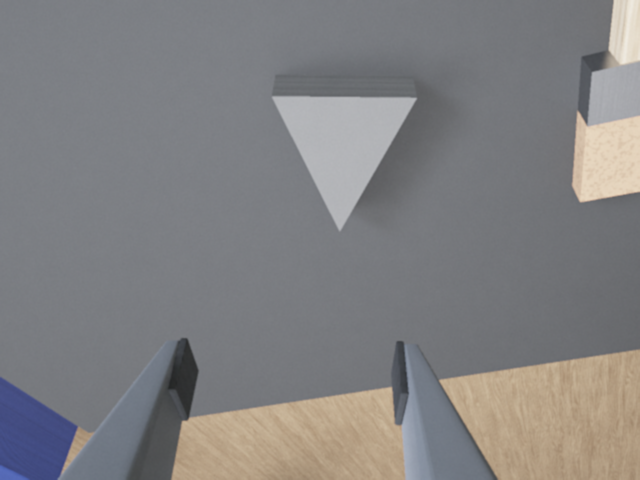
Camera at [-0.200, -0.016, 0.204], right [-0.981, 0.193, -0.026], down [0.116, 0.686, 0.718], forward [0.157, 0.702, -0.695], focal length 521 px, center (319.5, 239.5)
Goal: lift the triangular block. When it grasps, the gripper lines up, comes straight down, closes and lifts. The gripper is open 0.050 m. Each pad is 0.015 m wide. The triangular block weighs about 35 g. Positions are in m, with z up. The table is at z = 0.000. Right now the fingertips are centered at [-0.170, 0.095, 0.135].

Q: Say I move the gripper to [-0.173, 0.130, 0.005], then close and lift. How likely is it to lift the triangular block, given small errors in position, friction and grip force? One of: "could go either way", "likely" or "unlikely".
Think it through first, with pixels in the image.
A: Open fingertips: [280, 155] and [387, 155]
Their height above the table: 0.005 m
Way in: clear.
The fingers overlap it by 0.012 m from their tips.
Width at the pads: 0.034 m
Once gripped, the pads press on it about 20° from head-on.
Weight: about 35 g
Center of mass: [342, 137], 0.012 m horizontally from the middle of where it's gripped
The pads can hold that.
Answer: likely

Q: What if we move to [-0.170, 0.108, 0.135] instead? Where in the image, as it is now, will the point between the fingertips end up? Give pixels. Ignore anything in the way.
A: [304, 383]

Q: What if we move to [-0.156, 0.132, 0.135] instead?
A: [275, 424]

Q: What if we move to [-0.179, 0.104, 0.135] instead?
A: [334, 371]

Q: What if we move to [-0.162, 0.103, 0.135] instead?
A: [269, 377]
